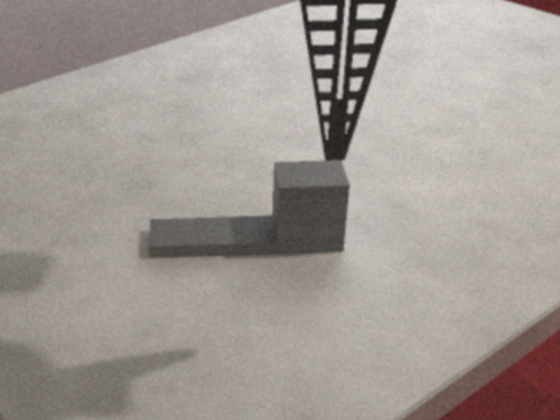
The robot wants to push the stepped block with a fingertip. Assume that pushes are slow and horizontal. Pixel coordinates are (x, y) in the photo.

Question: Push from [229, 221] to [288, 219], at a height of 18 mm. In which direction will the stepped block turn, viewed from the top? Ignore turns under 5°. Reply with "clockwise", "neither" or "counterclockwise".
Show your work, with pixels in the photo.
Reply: In the photo, it goes mostly right.
The center of mass is at [283, 214]. Projected to the push's height, it's at [282, 219].
The push's line passes through the center of mass.
Pushing right, through the center of mass, slides it with almost no turn.
Answer: neither
